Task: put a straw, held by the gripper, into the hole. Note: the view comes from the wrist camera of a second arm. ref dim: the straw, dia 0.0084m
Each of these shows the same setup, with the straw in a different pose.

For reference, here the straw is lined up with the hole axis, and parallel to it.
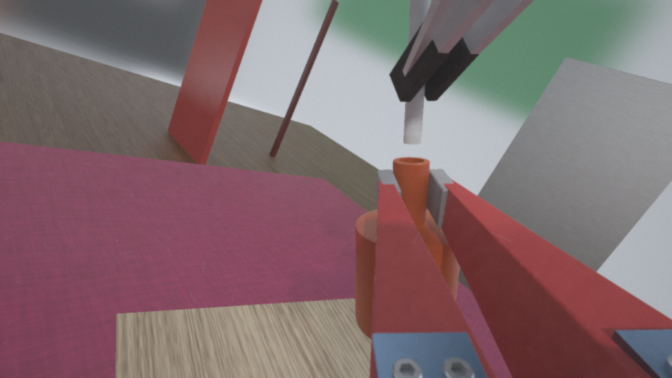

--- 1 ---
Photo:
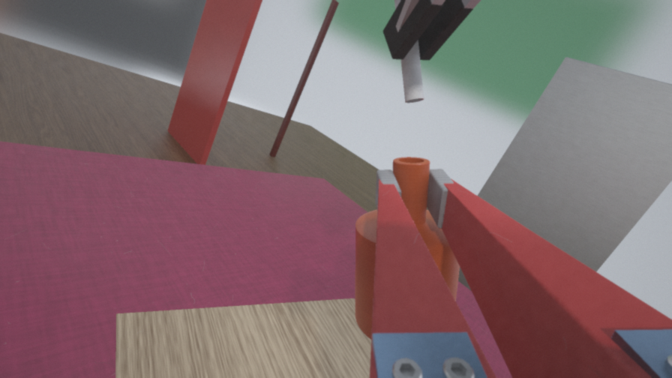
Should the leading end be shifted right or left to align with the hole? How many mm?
0.0 mm

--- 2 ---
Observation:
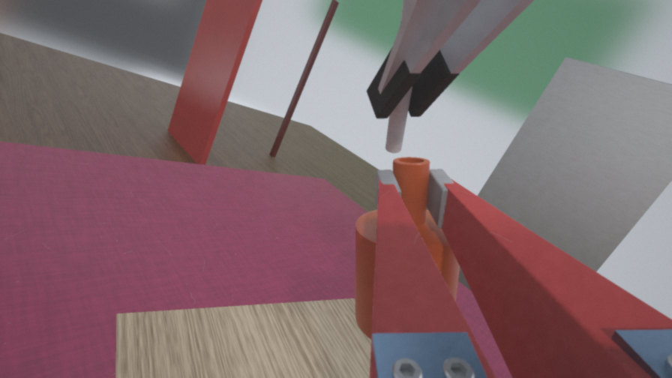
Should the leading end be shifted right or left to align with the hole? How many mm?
9.1 mm right

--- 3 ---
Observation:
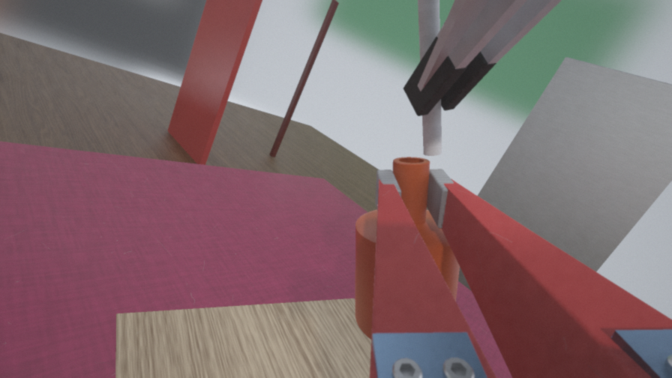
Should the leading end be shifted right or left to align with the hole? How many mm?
9.7 mm left

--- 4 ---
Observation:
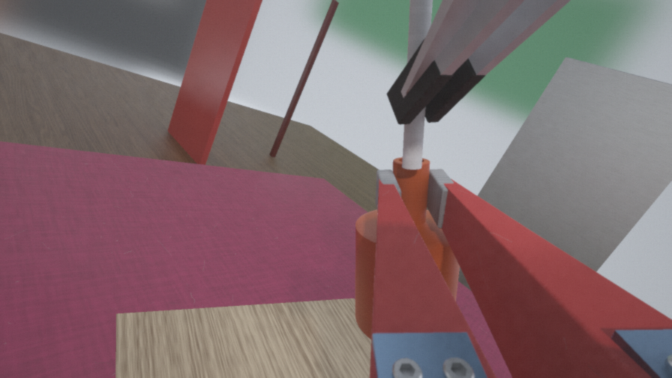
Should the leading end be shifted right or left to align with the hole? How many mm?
0.4 mm left

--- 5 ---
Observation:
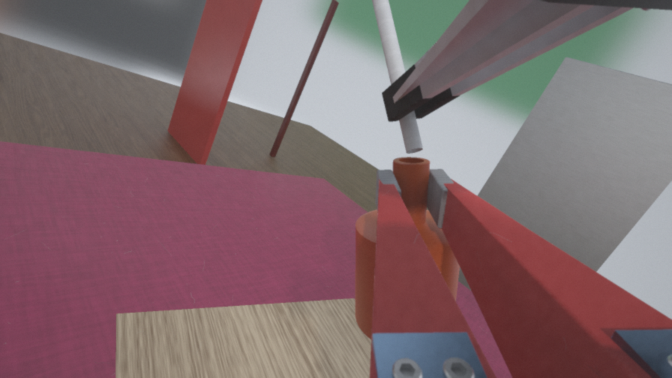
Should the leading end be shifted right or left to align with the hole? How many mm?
1.3 mm left

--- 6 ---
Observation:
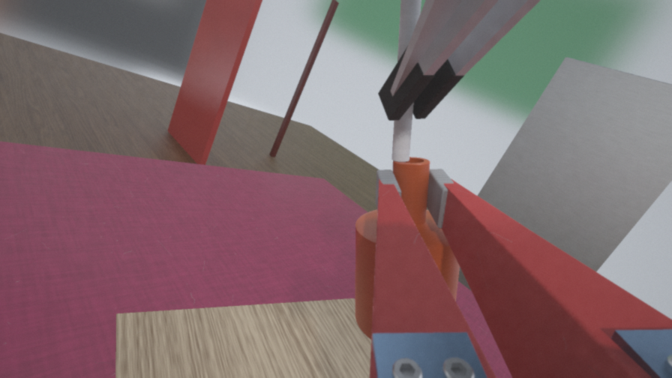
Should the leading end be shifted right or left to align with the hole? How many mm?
5.2 mm right

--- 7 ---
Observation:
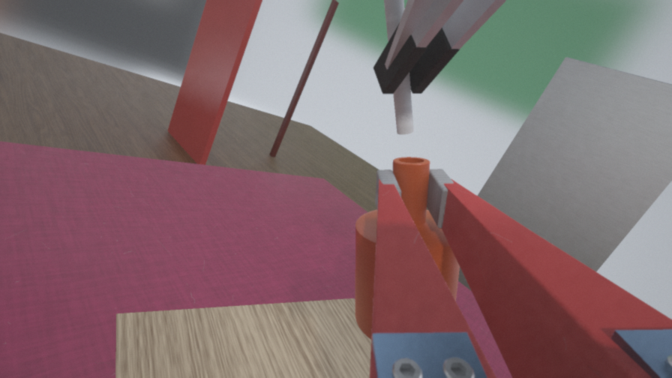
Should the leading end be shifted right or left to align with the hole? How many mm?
3.6 mm right
